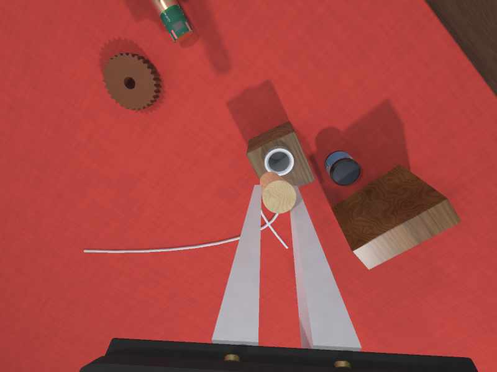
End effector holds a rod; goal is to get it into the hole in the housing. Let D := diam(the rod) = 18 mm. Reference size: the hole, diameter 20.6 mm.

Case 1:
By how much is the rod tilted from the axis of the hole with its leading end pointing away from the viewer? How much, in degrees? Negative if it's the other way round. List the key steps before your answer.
If it were straight, the rod would be seen about 26° from end-on
It's seen about 7° from end-on
Its tail end leans 26 - 7 = 19° toward the viewer, so its leading end points away from the viewer
Answer: 19
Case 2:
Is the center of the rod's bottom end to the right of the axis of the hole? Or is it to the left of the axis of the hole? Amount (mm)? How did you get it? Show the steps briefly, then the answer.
Leading end at (270, 182), hole at (279, 162)
Gap along the axis ≈ 37.2 mm
Pushed straight in, it lands at (269, 165)
Its miss has a component of 10.2 px to the left
Scale that way ≈ 1.04 px/mm
Offset = 10.2 / 1.04 = 9.8 mm
Answer: left, 9.8 mm
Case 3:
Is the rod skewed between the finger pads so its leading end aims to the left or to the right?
left
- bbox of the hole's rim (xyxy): [268, 152, 289, 172]
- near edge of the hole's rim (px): (277, 152)
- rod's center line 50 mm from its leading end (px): (275, 190)
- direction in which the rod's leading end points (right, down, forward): [0.03, -0.12, 0.99]
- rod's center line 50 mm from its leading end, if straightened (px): (273, 214)
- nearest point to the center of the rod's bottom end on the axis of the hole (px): (282, 178)
